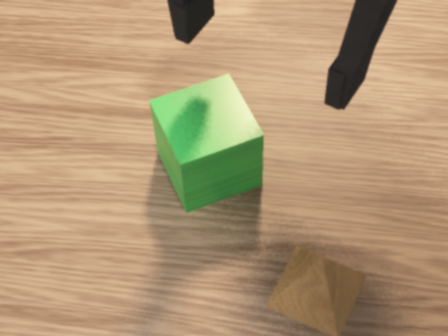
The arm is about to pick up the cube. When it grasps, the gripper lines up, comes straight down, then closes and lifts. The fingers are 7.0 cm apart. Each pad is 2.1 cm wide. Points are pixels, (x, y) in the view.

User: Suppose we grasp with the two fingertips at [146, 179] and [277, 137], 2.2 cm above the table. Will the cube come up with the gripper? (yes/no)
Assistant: yes
